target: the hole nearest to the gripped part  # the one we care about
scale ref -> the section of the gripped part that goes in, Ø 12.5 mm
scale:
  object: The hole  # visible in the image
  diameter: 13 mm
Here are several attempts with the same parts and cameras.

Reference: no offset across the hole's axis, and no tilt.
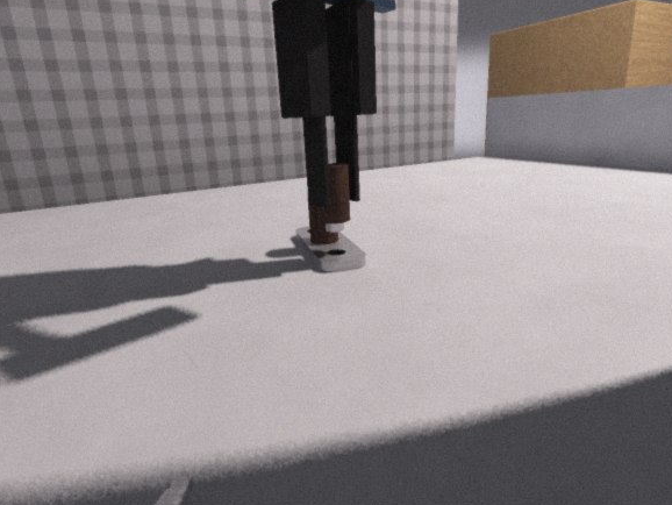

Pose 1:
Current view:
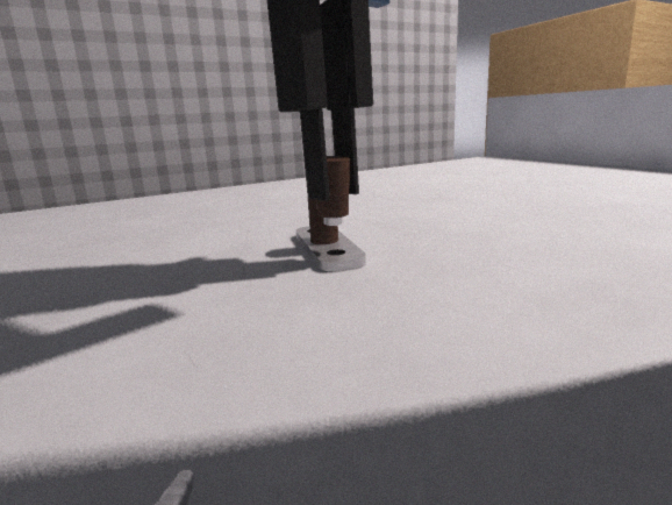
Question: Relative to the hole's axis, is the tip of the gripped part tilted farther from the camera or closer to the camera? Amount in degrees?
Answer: Farther, 4 deg

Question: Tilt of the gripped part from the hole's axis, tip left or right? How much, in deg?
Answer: Left, 3 deg

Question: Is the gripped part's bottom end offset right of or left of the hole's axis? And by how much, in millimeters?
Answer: Left, 1 mm

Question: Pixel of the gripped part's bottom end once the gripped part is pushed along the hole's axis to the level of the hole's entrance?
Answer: x=334, y=251

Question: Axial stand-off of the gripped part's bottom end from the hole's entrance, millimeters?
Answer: 20 mm

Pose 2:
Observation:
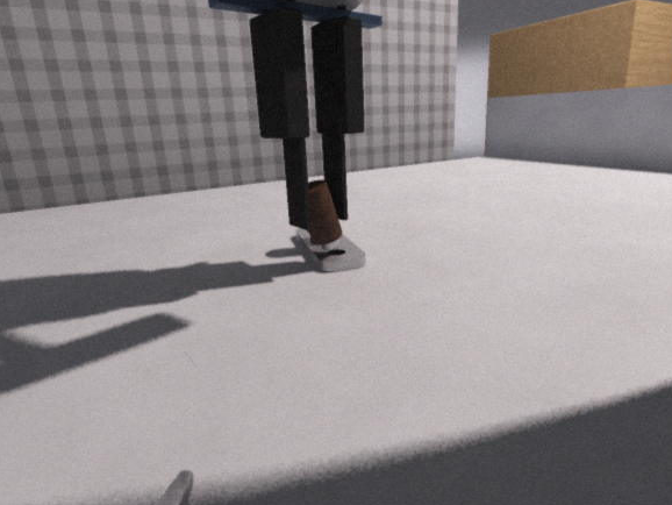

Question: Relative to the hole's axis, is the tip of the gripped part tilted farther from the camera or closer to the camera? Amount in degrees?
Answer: Farther, 10 deg

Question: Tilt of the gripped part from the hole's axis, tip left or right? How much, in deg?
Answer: Right, 14 deg

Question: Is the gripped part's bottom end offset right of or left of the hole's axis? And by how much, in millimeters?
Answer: Left, 4 mm

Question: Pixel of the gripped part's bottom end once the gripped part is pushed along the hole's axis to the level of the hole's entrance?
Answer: x=330, y=253

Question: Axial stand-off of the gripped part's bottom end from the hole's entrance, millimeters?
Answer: 6 mm

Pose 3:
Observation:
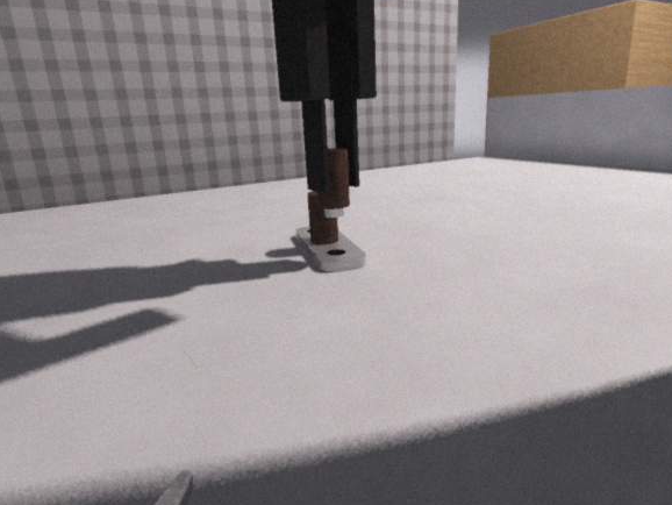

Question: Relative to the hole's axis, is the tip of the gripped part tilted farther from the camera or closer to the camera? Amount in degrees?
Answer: 0 deg

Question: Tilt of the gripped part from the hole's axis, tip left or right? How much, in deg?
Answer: 0 deg

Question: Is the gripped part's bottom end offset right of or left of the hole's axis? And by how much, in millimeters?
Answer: 0 mm

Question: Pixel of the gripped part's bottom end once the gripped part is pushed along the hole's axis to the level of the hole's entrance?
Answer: x=336, y=252

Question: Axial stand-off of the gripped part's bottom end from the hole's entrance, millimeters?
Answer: 26 mm

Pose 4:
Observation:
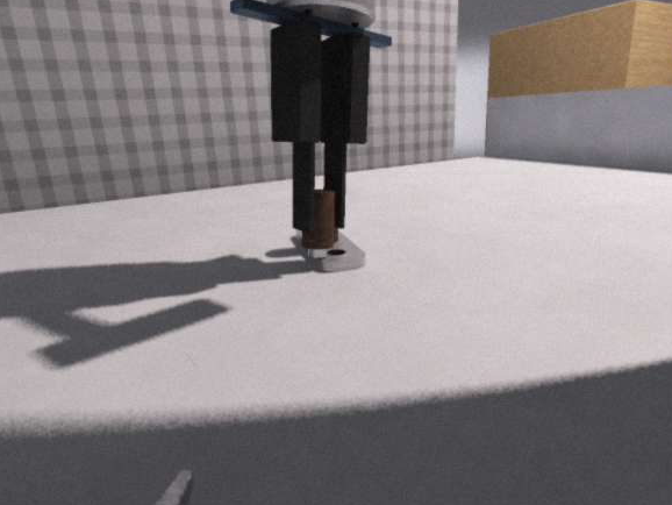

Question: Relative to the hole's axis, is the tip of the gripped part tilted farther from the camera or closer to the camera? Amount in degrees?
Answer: Closer, 3 deg

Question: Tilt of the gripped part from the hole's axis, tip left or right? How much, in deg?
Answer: Left, 4 deg

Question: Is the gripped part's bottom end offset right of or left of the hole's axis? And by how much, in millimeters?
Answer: Left, 13 mm

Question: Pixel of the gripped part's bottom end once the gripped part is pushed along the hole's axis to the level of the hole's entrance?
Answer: x=317, y=256

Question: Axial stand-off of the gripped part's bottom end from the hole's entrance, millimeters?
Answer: 1 mm

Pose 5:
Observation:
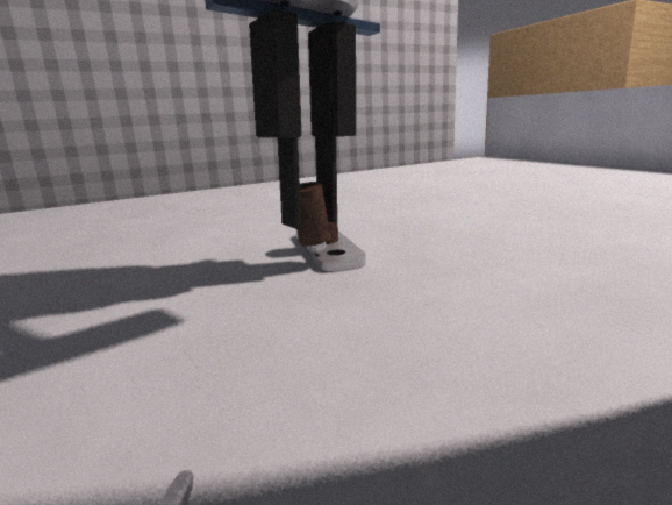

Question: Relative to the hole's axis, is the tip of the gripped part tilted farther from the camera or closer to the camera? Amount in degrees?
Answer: Farther, 7 deg

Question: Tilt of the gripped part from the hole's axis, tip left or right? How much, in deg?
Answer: Right, 6 deg

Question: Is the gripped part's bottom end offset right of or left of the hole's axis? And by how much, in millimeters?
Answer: Left, 13 mm

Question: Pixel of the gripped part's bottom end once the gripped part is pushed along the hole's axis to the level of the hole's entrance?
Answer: x=317, y=254

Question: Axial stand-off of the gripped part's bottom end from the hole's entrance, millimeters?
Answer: 5 mm
